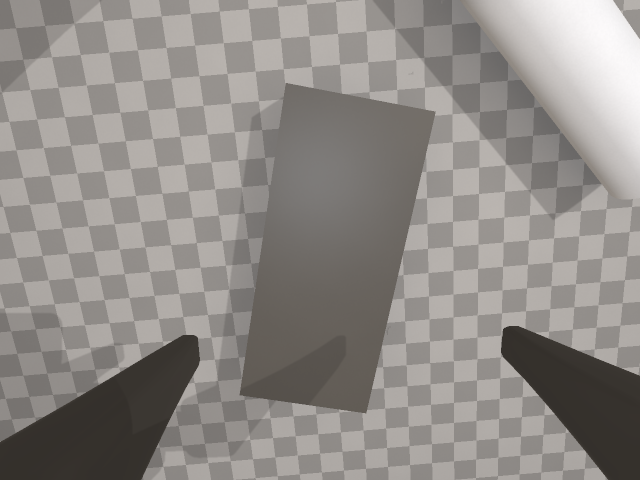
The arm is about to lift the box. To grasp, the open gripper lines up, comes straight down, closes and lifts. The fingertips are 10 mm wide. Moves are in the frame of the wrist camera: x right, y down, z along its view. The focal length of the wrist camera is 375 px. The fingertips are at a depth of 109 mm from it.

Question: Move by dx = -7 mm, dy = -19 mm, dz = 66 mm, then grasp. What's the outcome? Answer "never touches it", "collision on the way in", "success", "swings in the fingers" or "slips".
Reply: success

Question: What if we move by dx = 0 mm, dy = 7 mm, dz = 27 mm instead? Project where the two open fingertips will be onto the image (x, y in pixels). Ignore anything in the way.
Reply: (222, 347) and (466, 341)

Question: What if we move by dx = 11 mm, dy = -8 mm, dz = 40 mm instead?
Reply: (259, 299) and (480, 294)

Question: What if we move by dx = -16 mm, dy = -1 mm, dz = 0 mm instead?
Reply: (143, 345) and (447, 337)

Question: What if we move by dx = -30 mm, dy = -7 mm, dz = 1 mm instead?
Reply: (99, 322) and (399, 314)

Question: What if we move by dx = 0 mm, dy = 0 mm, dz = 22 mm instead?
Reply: (219, 330) and (471, 323)

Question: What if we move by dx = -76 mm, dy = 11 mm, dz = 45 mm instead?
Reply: (48, 345) and (264, 339)
